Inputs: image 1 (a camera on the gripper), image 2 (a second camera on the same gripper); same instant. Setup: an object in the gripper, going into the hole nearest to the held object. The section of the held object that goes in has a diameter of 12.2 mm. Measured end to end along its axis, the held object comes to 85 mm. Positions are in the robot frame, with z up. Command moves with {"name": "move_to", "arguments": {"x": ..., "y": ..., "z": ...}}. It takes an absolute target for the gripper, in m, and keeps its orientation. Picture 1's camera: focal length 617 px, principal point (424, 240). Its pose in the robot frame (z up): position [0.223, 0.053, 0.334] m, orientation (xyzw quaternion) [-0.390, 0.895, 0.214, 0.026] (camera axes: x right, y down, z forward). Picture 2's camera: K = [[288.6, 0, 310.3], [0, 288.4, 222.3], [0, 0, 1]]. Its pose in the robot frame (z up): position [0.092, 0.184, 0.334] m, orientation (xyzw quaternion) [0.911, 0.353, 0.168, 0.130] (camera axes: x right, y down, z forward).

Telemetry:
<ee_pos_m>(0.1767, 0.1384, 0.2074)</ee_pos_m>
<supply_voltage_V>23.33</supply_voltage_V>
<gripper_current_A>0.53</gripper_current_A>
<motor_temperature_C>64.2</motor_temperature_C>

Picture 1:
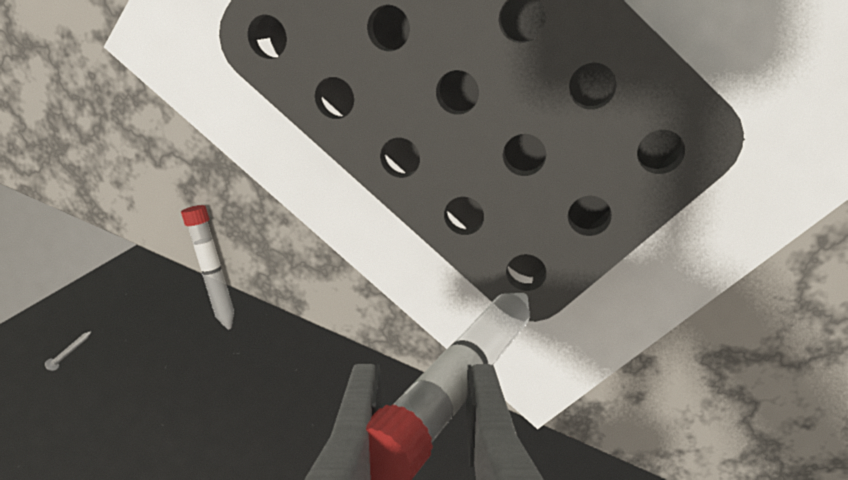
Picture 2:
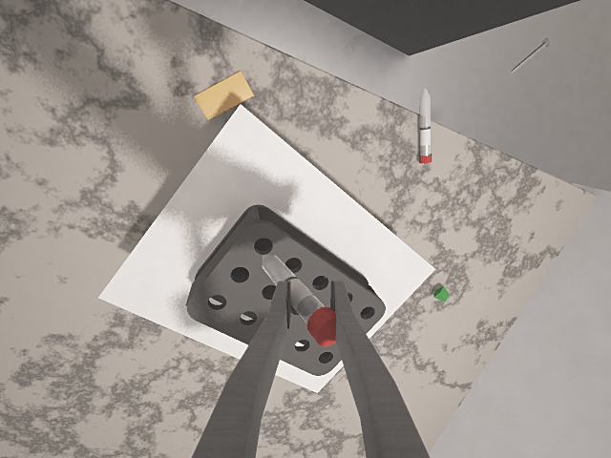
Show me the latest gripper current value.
0.53 A
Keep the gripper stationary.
{"name": "move_to", "arguments": {"x": 0.1767, "y": 0.1384, "z": 0.2074}}
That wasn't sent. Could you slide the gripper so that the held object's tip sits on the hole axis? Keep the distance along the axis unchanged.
{"name": "move_to", "arguments": {"x": 0.1774, "y": 0.1381, "z": 0.2074}}
